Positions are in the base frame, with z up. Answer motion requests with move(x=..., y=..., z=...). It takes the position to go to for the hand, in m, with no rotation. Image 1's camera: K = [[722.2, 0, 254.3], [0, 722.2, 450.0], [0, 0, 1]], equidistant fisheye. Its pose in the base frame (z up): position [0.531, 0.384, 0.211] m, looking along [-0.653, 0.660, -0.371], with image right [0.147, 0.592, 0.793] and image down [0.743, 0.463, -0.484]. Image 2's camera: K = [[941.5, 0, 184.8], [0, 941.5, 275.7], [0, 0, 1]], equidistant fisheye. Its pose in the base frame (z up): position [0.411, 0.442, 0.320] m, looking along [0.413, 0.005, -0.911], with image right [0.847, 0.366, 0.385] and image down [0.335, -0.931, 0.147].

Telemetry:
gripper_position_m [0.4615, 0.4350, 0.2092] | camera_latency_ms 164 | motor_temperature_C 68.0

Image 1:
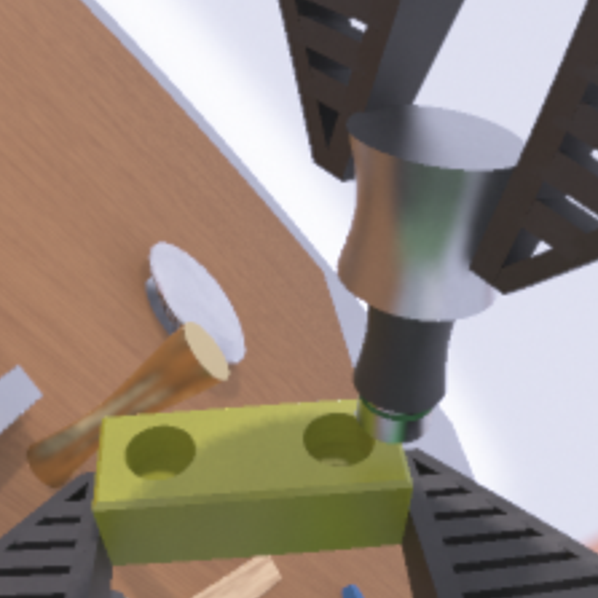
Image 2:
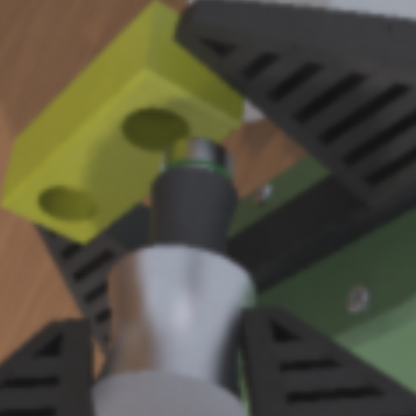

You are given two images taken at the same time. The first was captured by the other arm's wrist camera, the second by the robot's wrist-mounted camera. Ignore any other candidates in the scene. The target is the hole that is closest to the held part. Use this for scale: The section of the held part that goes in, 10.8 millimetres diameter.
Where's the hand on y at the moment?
0.4350 m
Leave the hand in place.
move(x=0.4615, y=0.4350, z=0.2092)
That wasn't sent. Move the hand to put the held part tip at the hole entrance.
move(x=0.4569, y=0.4379, z=0.1994)
